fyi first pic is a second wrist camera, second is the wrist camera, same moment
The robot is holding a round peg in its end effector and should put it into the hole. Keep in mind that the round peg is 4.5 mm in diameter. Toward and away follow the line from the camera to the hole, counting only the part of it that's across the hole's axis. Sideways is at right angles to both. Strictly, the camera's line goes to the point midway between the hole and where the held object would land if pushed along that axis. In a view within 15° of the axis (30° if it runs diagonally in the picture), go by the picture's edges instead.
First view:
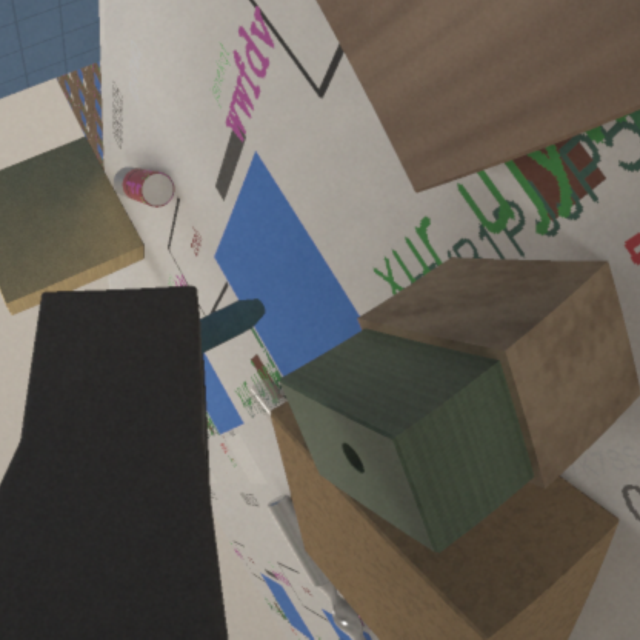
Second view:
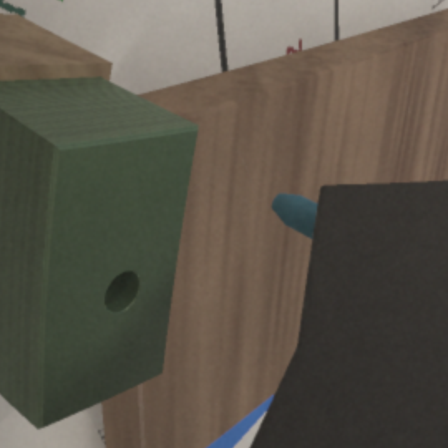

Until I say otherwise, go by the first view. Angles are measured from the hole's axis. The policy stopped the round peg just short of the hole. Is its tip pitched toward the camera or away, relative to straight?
Its tip is pitched away from the camera.
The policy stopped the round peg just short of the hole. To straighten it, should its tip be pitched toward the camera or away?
Its tip should be pitched toward the camera.
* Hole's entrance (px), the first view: (352, 458)
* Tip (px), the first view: (260, 306)
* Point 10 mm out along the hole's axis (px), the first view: (292, 494)
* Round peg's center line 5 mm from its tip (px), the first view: (230, 321)
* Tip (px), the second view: (277, 201)
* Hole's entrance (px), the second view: (123, 292)
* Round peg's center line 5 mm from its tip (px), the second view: (308, 218)
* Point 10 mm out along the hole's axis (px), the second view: (190, 336)
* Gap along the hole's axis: 1.6 mm
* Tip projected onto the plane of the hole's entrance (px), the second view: (267, 196)
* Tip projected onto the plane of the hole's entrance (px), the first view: (270, 301)
